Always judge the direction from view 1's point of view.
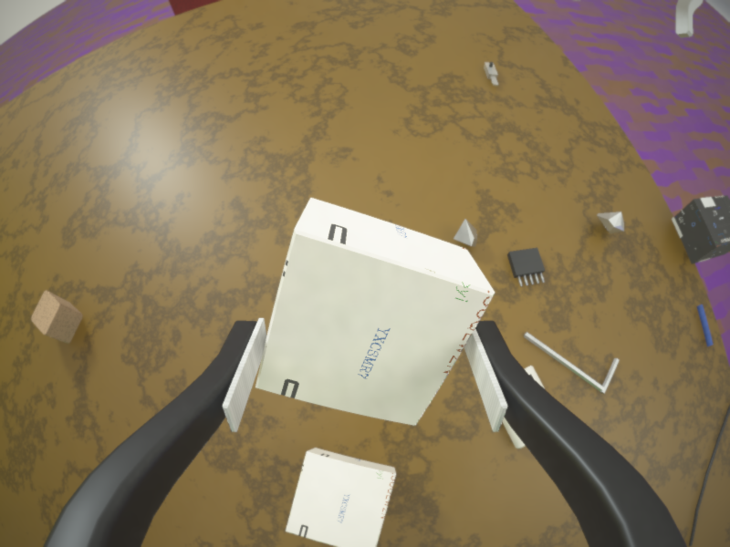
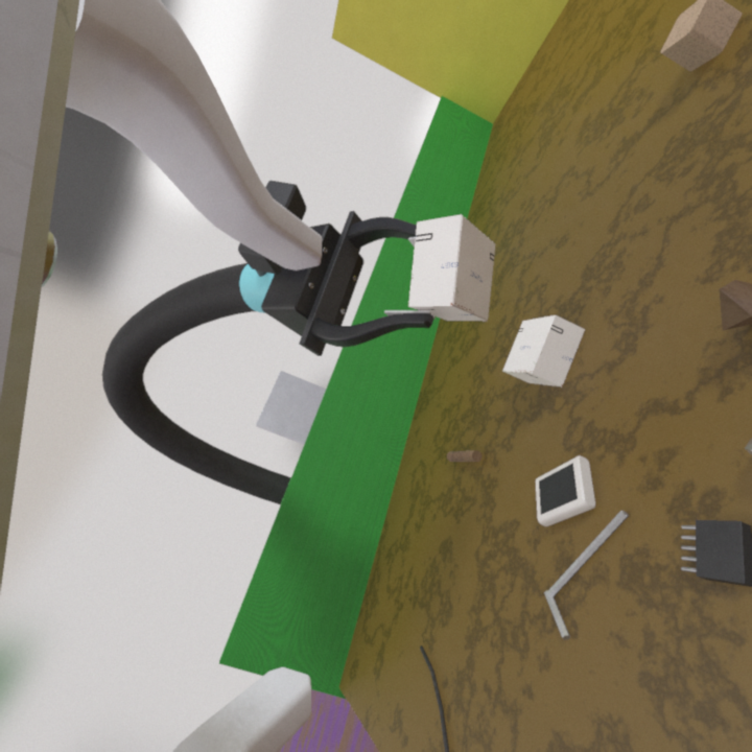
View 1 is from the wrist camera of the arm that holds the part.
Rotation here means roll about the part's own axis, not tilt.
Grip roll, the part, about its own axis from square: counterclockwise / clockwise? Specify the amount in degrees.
Clockwise, 19 degrees
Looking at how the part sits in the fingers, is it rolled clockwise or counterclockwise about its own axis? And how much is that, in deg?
Clockwise, 19 degrees
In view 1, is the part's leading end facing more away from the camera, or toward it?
Away
